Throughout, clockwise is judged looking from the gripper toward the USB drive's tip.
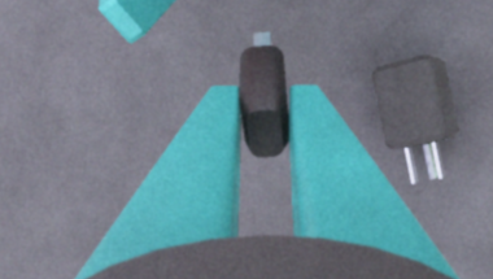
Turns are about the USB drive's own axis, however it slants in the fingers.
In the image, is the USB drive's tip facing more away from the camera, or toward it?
away
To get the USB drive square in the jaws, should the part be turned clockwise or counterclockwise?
clockwise
